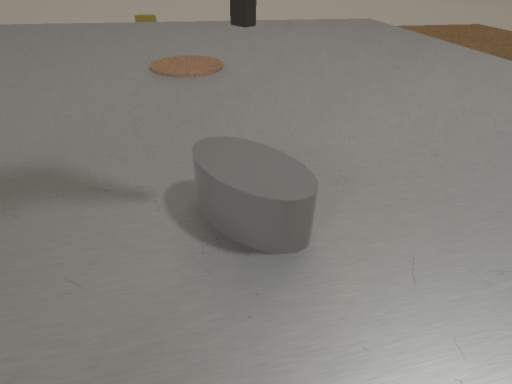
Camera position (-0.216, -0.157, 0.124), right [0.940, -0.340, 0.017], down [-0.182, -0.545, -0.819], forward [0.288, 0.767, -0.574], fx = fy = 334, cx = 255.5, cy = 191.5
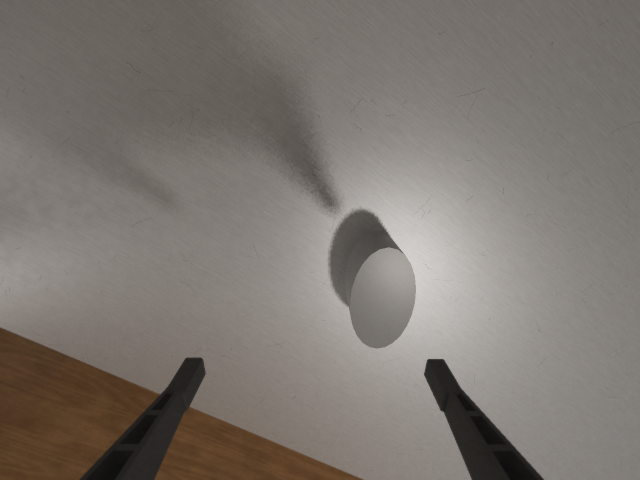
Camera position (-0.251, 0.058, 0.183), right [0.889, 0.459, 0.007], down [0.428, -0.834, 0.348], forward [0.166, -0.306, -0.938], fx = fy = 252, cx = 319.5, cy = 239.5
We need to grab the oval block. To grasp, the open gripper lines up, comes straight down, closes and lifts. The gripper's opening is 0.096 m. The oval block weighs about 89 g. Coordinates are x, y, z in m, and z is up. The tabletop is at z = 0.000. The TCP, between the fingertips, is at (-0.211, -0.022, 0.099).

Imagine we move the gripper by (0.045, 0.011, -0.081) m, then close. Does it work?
Yes.

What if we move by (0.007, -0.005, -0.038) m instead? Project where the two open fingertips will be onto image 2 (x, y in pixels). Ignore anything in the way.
(241, 323) and (403, 324)
